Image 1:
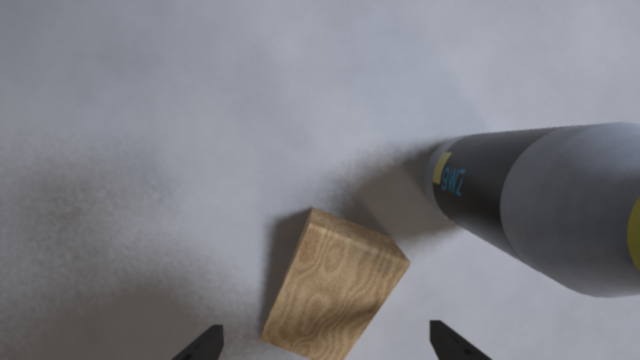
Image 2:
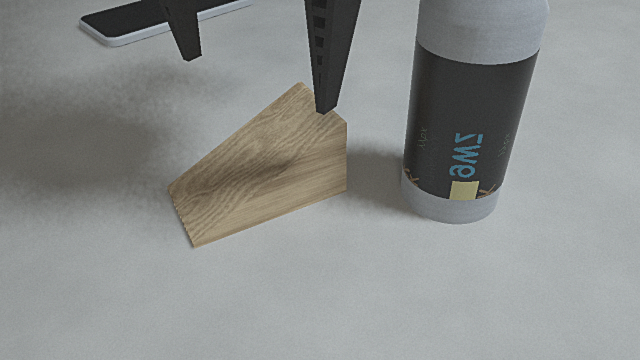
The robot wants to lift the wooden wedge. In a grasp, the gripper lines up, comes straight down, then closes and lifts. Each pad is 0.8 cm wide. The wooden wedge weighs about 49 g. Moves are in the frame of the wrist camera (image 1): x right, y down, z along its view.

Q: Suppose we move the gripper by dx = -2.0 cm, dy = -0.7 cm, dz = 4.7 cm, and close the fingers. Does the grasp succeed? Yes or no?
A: No

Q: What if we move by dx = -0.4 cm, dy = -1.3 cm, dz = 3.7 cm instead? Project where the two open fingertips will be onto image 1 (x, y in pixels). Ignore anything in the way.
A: (236, 274) and (398, 271)

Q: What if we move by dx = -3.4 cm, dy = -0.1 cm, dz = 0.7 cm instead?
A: (144, 325) and (339, 321)
